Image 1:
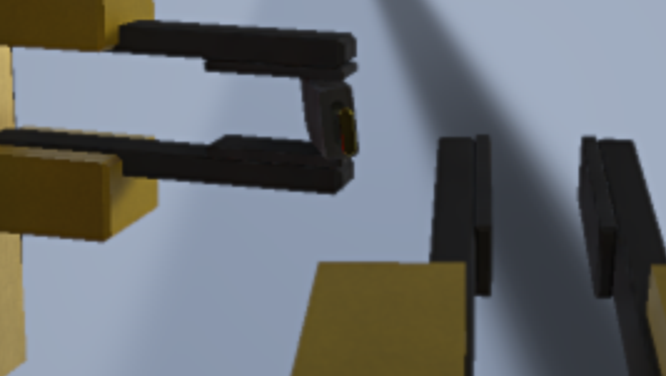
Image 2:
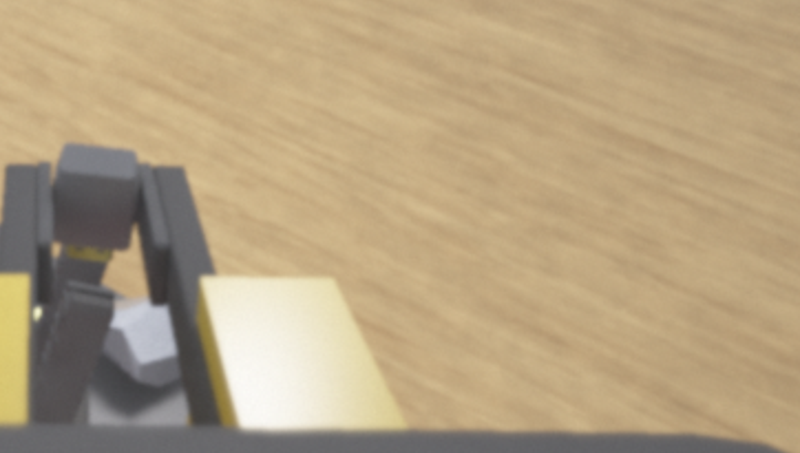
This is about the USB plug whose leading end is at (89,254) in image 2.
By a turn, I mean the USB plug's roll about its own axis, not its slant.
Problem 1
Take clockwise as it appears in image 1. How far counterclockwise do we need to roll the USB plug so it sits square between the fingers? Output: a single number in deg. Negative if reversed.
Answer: -7
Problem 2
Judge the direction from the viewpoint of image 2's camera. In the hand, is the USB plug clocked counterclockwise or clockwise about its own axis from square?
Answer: clockwise
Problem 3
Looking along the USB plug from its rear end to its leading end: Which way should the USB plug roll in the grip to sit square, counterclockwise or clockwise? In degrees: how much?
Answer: counterclockwise, 7 degrees
